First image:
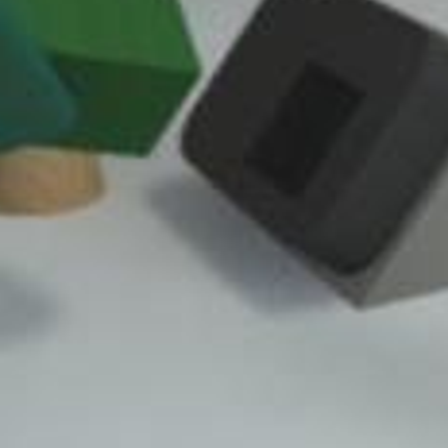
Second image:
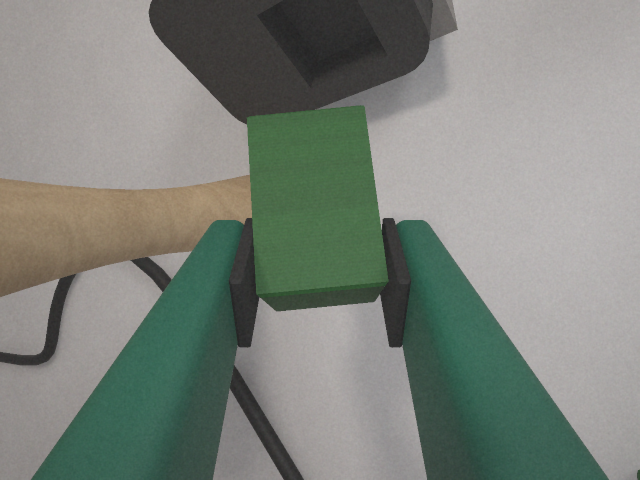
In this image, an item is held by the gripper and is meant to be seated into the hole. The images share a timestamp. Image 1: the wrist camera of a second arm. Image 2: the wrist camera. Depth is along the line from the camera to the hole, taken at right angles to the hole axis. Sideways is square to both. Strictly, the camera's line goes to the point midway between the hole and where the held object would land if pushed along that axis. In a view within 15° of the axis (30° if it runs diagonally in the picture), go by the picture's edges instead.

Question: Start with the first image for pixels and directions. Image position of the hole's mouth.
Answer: (301, 128)
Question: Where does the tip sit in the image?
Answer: (161, 66)
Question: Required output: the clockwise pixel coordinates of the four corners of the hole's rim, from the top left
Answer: (308, 58), (366, 93), (294, 203), (241, 161)
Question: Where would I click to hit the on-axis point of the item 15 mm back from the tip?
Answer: (81, 55)
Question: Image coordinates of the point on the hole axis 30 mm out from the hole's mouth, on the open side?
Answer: (178, 48)
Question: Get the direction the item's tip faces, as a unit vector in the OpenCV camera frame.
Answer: [0.79, 0.04, 0.61]
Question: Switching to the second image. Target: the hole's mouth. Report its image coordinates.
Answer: (323, 35)
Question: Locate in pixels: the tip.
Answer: (308, 137)
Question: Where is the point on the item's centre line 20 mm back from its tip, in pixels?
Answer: (316, 224)
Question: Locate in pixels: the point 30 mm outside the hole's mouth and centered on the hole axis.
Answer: (298, 121)
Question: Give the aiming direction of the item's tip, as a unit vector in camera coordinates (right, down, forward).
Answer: [-0.09, -0.96, 0.27]
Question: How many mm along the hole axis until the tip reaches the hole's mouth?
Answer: 31.0 mm
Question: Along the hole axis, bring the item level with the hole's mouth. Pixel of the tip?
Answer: (332, 49)
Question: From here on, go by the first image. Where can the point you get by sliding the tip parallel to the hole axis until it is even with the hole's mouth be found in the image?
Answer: (289, 147)
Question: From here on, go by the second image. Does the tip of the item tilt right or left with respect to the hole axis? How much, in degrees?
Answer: 19° left
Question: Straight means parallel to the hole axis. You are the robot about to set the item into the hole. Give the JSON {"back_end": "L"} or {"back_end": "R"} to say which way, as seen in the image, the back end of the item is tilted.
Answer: {"back_end": "R"}
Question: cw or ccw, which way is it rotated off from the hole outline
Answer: cw
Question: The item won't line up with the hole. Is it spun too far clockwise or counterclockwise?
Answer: It's spun 32° too far clockwise.
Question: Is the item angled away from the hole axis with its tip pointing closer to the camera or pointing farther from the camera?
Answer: Closer
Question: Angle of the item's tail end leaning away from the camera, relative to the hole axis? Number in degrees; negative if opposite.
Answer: 12
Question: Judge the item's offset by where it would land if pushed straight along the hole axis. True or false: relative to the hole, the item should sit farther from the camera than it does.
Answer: False
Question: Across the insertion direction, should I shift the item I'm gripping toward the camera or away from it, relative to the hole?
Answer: I should shift it toward the camera.
